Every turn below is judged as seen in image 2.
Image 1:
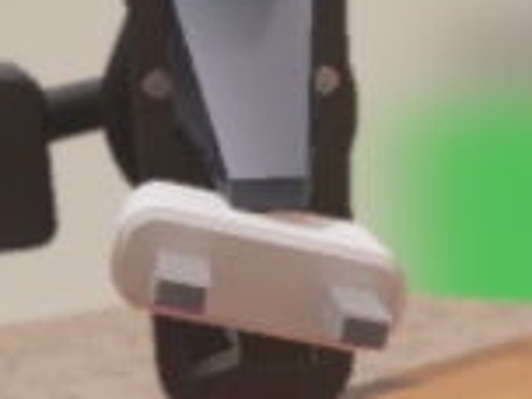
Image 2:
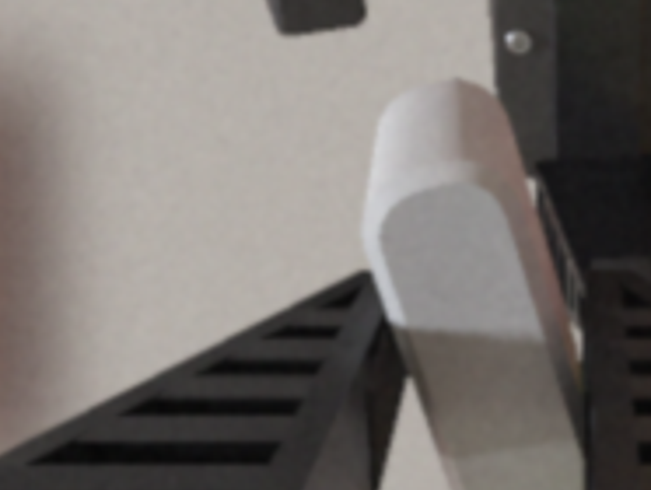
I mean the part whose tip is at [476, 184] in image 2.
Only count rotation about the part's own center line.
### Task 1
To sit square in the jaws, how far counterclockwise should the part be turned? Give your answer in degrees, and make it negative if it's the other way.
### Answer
-15
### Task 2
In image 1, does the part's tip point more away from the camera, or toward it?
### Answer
toward
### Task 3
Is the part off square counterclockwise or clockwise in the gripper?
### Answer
counterclockwise
